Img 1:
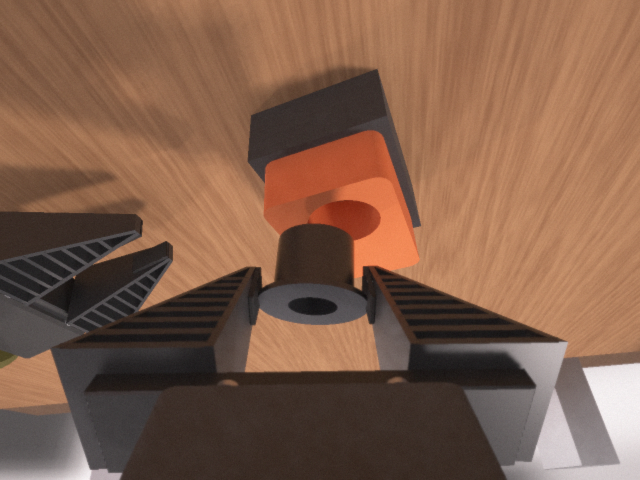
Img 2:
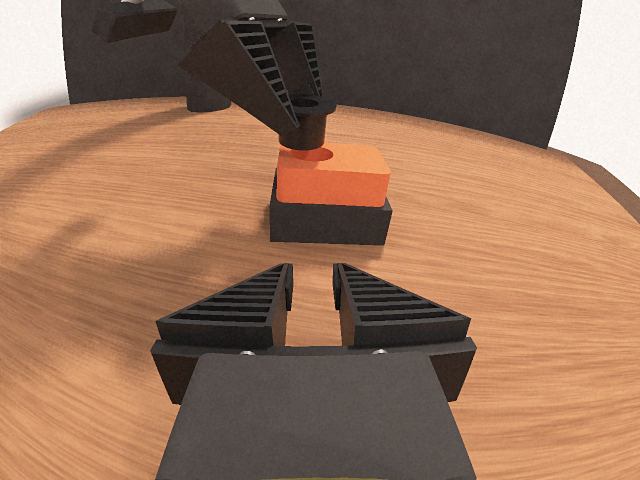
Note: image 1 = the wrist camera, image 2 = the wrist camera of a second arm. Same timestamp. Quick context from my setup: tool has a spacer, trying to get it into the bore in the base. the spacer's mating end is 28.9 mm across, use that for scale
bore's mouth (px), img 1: x=344, y=222
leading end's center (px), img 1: x=316, y=244
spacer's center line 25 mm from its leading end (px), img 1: x=312, y=306
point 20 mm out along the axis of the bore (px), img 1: x=348, y=266
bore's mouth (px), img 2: x=311, y=152
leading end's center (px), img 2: x=301, y=140
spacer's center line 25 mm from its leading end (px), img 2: x=303, y=103
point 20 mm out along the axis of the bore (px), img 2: x=313, y=124
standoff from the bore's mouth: 12 mm
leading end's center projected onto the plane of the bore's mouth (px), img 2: x=300, y=157
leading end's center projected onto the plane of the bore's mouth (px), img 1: x=315, y=218
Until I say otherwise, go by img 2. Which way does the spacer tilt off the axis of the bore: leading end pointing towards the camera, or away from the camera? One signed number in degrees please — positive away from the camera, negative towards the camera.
5
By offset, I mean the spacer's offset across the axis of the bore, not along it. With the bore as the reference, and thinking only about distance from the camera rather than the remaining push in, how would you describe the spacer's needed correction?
Further from the camera
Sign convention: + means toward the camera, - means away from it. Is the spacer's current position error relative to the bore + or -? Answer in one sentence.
The error is +.
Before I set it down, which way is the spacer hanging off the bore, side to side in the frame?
Left
